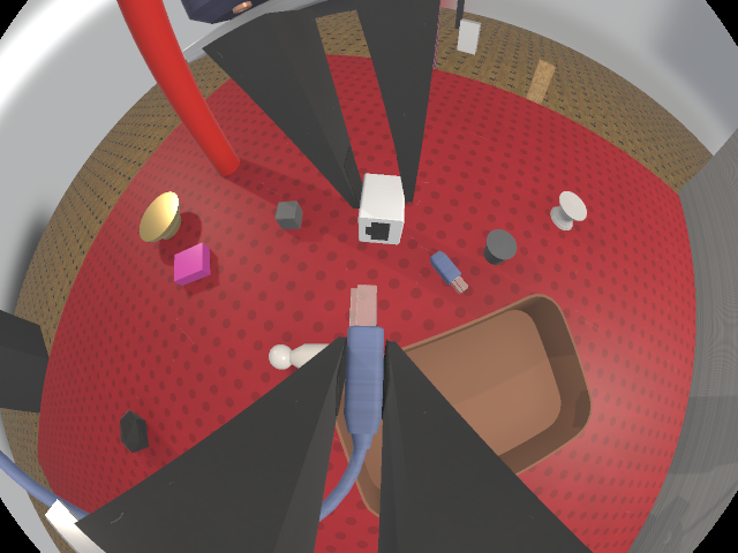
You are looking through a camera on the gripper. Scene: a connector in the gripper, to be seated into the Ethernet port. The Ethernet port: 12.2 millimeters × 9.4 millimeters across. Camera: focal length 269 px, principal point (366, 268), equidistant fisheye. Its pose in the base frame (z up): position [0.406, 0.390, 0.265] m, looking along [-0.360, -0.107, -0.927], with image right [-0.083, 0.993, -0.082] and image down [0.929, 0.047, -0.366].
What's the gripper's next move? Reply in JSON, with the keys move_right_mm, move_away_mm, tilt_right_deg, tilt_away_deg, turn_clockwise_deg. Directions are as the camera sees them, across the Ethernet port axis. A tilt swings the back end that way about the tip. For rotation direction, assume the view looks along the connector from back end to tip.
{"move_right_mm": 3.0, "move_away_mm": -1.8, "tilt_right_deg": -3, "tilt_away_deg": 0, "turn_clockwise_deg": 0}

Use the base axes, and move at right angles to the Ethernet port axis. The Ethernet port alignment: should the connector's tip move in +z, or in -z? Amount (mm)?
1.5 mm +z

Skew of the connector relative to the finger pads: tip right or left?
Left

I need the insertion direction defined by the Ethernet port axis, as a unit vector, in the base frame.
[-1.00, 0.00, -0.08]

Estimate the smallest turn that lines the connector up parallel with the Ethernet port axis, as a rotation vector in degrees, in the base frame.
[0, 0, -3]

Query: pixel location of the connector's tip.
(366, 290)

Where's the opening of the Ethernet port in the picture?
(380, 231)

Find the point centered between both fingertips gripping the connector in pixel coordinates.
(365, 356)

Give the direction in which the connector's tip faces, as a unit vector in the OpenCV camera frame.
[0.03, -0.90, 0.44]

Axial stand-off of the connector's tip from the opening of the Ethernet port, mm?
24.5 mm

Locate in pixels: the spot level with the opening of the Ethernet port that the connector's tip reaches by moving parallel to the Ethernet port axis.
(372, 233)
